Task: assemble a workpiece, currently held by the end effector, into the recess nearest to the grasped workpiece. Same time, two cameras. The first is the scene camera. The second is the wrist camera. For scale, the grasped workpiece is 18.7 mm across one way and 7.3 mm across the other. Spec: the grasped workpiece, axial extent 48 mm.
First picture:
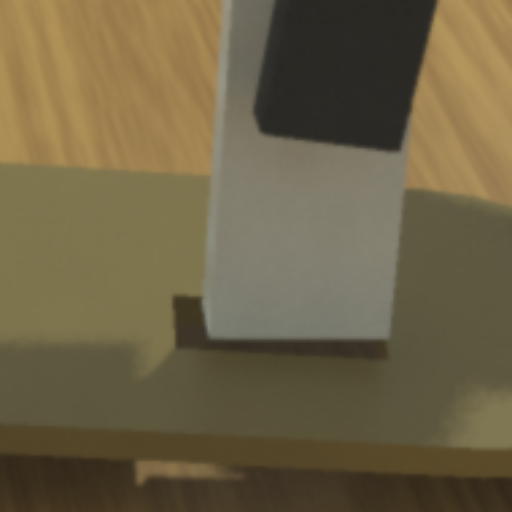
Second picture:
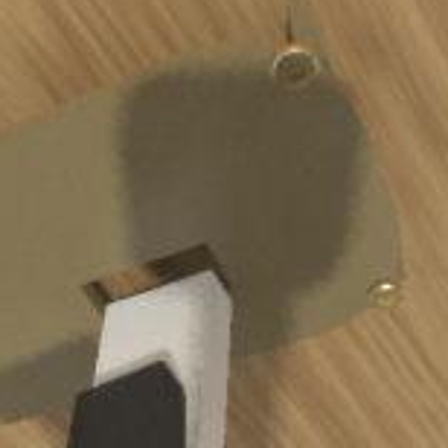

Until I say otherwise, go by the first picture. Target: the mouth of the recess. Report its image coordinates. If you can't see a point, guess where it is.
(279, 327)
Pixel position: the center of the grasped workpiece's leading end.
(294, 323)
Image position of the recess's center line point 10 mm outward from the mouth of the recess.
(289, 244)
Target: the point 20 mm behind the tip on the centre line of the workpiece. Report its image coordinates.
(309, 149)
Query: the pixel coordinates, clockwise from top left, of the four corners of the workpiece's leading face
(202, 306), (378, 307), (388, 341), (208, 340)
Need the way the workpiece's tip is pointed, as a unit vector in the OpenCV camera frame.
[-0.07, 0.90, 0.44]
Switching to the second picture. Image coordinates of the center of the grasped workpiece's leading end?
(168, 302)
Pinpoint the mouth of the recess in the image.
(156, 287)
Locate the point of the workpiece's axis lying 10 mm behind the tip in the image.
(163, 347)
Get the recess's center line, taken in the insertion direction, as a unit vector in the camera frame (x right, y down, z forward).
[0.04, -0.80, 0.60]
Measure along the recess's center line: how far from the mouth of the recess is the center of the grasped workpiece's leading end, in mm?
2 mm
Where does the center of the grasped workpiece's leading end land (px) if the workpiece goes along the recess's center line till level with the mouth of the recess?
(169, 294)
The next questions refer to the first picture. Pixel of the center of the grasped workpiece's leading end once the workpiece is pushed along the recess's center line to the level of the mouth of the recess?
(292, 338)
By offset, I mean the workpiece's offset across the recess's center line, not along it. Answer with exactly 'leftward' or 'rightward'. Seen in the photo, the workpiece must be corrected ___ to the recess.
leftward
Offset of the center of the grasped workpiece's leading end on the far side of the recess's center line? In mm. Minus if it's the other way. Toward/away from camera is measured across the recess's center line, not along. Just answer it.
-2
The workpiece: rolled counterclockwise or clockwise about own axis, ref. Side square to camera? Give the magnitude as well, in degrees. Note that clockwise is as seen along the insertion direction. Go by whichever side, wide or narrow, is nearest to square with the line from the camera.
counterclockwise, 9 degrees
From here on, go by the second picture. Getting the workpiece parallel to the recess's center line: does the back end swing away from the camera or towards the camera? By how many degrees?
away, 1 degree
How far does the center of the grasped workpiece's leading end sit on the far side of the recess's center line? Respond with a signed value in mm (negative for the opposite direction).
1
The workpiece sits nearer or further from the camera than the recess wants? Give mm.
Further, 1 mm.
